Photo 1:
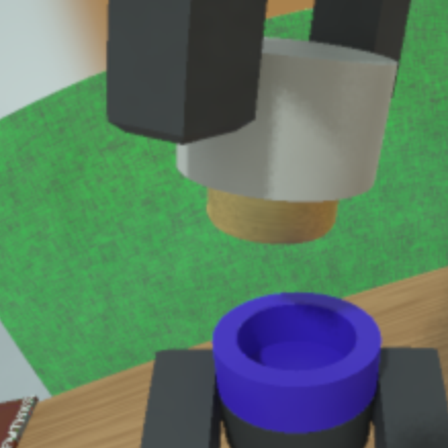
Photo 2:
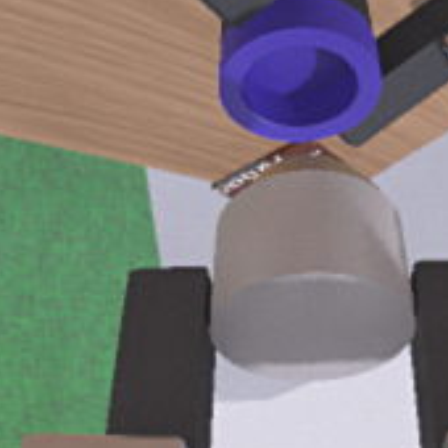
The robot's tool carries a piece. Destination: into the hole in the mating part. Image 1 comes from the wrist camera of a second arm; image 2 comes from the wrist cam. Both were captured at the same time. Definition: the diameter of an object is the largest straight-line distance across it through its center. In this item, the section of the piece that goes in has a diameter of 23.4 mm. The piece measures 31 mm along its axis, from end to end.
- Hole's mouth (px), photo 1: (296, 332)
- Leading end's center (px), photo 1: (270, 217)
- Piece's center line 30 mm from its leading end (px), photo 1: (288, 54)
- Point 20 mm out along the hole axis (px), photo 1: (295, 241)
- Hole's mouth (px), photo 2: (300, 89)
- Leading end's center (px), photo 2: (307, 195)
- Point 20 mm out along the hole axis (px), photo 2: (304, 163)
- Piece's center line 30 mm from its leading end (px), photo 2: (312, 326)
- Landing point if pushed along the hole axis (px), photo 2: (301, 106)
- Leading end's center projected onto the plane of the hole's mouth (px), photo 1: (274, 326)
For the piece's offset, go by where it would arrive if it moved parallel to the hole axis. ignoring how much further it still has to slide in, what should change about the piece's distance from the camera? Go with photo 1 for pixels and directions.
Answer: make it closer
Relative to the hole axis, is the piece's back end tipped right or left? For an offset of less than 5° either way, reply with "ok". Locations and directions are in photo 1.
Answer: Right
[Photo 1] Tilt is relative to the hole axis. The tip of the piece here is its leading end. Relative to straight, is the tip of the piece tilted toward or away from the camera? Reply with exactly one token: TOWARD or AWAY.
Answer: AWAY
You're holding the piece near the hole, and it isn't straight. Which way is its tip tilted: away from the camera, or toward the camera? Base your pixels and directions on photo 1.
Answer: away
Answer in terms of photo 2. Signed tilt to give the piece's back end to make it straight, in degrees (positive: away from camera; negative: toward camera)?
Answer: +8°
